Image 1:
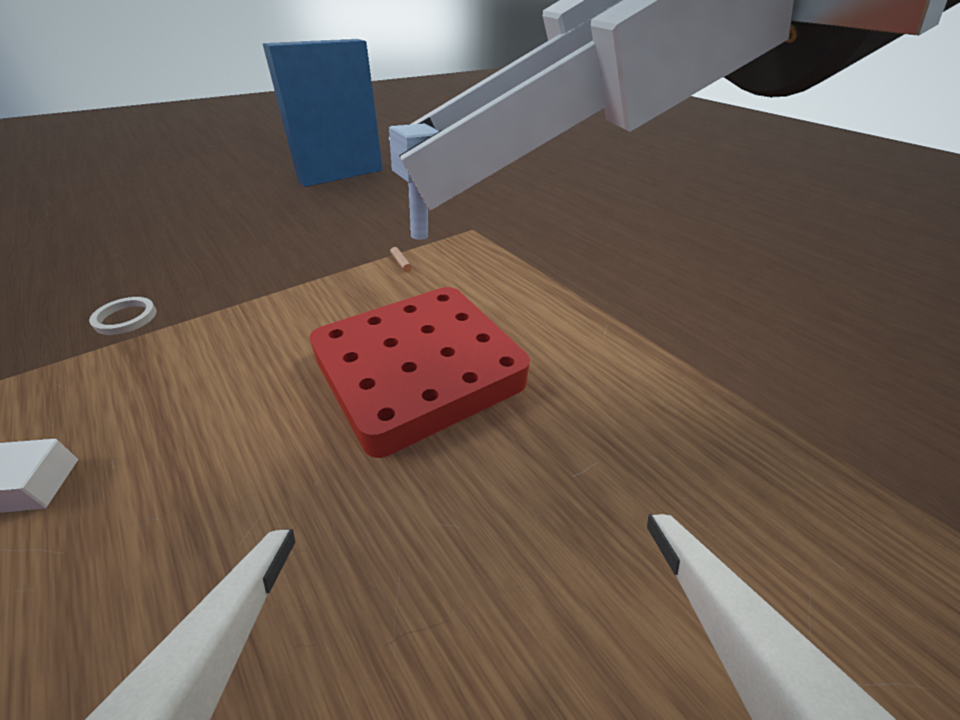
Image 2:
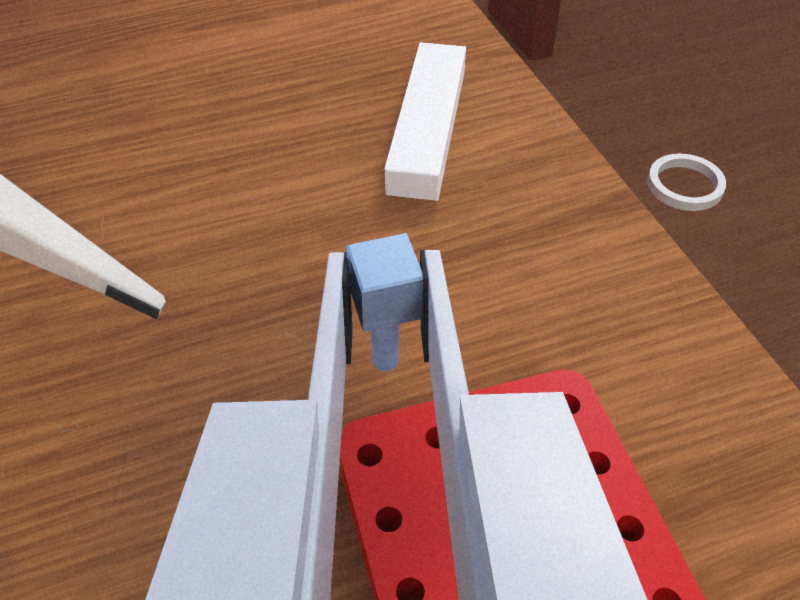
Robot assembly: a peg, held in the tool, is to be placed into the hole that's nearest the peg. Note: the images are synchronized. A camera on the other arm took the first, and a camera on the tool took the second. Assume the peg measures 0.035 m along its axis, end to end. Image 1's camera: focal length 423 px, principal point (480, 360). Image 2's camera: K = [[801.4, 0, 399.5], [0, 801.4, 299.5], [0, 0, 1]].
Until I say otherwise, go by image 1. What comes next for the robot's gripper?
Swing the peg's top 2 deg left, pivoting on its bottom. Then guide it straight in.
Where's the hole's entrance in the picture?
(430, 394)
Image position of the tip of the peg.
(419, 235)
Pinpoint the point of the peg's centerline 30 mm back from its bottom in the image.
(416, 145)
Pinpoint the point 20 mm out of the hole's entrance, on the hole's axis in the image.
(427, 365)
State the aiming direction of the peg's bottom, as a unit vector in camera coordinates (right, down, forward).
[-0.06, 0.75, 0.66]
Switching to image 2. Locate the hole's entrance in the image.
(388, 519)
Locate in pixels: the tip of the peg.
(385, 359)
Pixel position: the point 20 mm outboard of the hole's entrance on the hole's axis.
(387, 488)
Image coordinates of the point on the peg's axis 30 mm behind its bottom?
(384, 276)
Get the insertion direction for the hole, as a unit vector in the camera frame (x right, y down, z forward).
[0.01, 0.65, 0.76]
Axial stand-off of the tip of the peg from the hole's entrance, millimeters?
84.4 mm
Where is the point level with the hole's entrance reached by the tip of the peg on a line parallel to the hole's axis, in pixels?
(390, 521)
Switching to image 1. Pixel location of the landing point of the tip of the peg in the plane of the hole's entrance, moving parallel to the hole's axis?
(431, 393)
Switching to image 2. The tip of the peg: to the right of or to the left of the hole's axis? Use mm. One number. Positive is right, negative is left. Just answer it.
+0.5
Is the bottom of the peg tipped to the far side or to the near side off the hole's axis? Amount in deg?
far side, 2 deg
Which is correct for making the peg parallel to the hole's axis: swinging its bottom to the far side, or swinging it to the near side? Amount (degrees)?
near side, 2 deg
